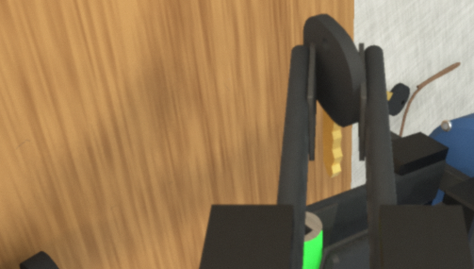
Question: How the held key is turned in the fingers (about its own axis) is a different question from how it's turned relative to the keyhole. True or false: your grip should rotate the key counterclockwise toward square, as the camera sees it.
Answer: False
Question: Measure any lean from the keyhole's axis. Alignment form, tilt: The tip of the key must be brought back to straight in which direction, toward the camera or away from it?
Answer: The tip must be brought back 4° toward the camera.
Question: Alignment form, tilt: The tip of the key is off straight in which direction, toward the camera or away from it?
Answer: The tip is off straight by 4° away from the camera.
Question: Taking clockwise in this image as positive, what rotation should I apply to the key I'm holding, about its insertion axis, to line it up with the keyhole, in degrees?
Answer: -18°
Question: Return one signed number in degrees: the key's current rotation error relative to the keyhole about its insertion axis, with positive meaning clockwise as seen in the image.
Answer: 18
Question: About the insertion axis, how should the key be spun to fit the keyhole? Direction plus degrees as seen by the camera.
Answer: CCW 18°
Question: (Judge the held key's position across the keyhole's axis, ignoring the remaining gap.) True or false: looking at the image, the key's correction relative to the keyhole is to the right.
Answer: False
